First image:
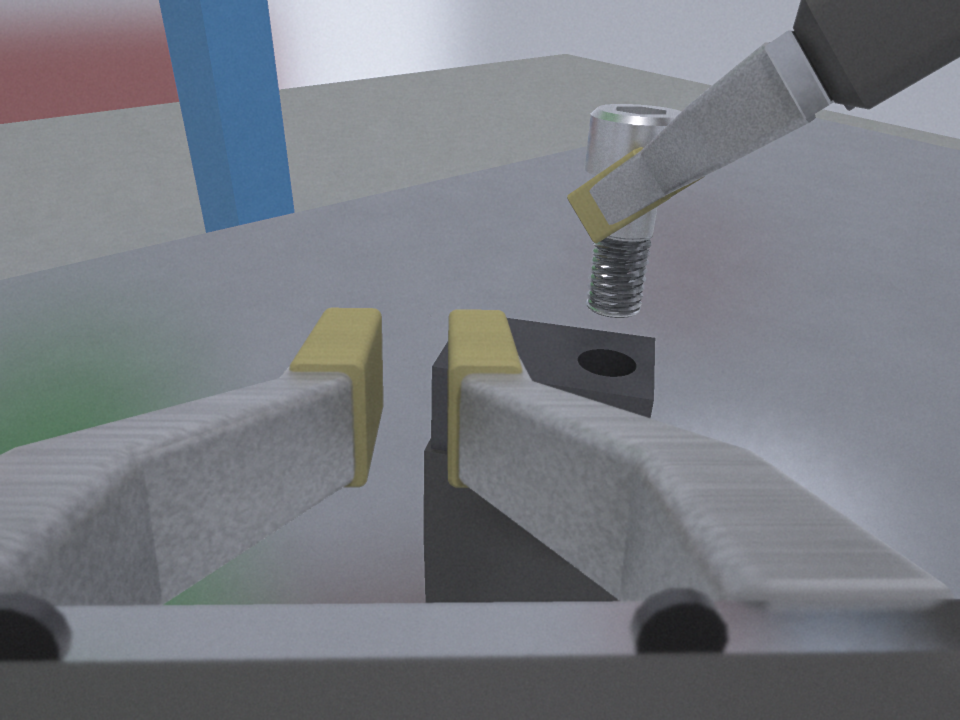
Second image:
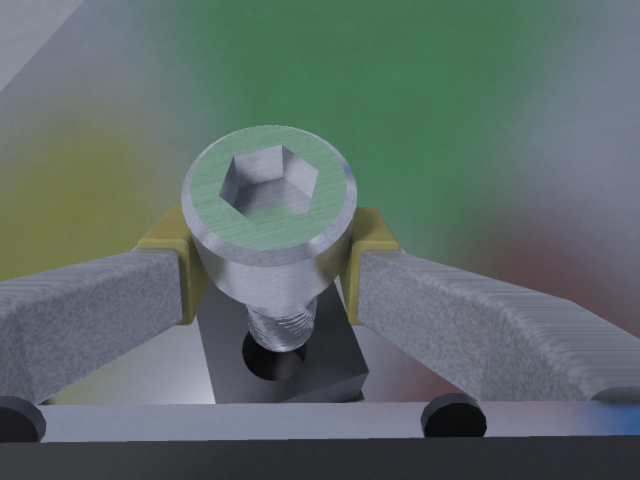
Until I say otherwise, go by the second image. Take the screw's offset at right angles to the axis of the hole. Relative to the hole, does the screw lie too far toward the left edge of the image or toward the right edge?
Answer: It lies too far toward the right edge.
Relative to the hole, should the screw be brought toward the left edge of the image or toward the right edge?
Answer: It should be brought toward the left edge.
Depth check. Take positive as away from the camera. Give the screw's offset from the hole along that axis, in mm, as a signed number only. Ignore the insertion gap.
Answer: +1.3
